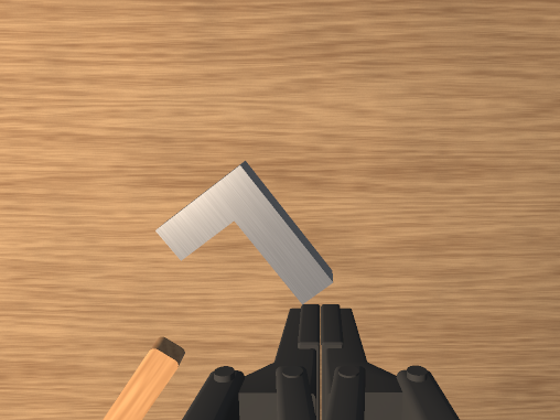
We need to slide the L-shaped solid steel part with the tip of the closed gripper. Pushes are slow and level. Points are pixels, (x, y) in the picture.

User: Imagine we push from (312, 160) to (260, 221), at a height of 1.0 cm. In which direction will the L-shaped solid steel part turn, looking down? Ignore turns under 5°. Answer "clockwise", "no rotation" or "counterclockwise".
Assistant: no rotation
